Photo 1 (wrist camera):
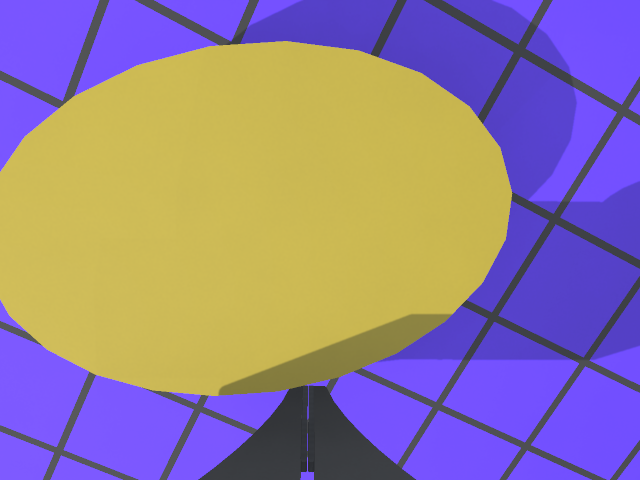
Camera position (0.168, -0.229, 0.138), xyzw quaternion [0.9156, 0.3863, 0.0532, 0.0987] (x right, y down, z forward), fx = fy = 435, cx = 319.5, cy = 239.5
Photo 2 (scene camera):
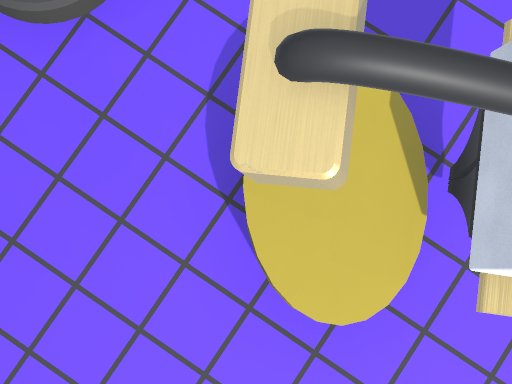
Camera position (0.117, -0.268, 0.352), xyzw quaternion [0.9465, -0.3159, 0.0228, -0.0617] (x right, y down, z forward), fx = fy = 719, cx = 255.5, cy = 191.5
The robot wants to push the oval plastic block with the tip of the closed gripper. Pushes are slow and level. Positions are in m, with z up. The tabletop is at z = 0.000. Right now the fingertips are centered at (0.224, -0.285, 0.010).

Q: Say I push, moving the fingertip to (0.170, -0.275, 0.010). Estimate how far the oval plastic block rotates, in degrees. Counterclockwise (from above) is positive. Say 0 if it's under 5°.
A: -21
